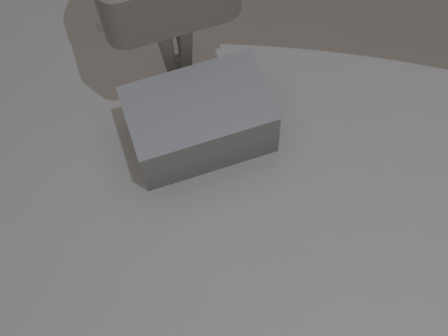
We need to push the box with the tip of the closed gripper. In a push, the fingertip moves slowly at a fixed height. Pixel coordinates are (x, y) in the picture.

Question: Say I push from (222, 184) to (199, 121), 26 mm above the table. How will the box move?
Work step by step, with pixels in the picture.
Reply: In the picture, it goes mostly up.
The center of mass is at (199, 120).
The push's line passes through the center of mass.
Pushing up, through the center of mass, slides it with almost no turn.
Answer: It slides along with almost no turn.
